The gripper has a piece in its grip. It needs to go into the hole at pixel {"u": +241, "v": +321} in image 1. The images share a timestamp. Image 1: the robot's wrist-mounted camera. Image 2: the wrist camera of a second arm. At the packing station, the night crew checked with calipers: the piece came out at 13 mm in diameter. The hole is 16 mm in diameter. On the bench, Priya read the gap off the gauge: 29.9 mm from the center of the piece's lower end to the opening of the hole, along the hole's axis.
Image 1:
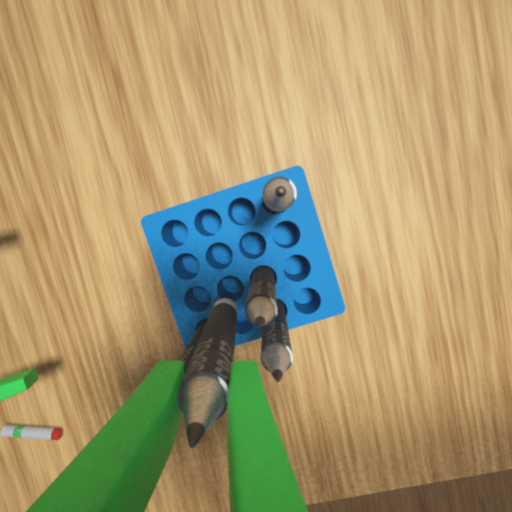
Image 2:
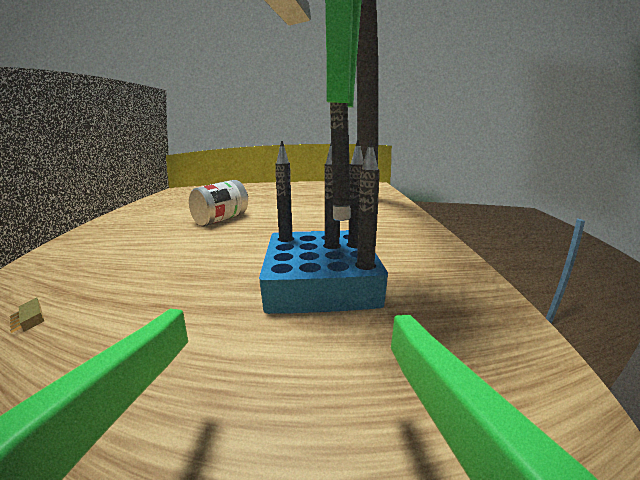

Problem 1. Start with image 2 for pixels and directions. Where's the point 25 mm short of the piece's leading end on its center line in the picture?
(341,186)
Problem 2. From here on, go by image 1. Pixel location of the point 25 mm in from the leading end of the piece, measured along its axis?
(222,323)
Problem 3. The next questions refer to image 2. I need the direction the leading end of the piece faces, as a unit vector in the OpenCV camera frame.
[0.03, 0.96, 0.28]
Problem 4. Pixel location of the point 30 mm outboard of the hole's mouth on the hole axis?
(361,218)
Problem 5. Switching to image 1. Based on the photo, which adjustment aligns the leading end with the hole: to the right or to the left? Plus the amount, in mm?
right, 10.1 mm
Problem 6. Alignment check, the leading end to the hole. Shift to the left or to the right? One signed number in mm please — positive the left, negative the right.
-10.1
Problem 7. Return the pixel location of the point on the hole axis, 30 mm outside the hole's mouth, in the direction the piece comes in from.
(236,338)
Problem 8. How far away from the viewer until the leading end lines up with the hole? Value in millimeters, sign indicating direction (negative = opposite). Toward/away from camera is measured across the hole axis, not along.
12.0
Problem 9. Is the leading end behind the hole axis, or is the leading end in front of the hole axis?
in front
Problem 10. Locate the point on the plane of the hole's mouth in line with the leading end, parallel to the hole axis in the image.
(231,297)
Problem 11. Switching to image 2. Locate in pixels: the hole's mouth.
(360,254)
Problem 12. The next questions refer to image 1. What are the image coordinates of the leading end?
(225,310)
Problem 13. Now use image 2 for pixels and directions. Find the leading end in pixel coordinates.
(341,219)
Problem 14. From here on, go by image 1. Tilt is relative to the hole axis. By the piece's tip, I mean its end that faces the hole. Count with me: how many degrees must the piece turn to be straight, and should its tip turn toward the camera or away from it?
3.4 degrees, toward the camera.
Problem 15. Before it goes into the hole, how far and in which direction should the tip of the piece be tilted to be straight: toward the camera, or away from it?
3.4° toward the camera
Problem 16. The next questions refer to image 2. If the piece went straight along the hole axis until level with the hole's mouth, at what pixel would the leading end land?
(341,255)
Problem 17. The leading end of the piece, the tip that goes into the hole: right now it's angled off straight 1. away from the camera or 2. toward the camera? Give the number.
2
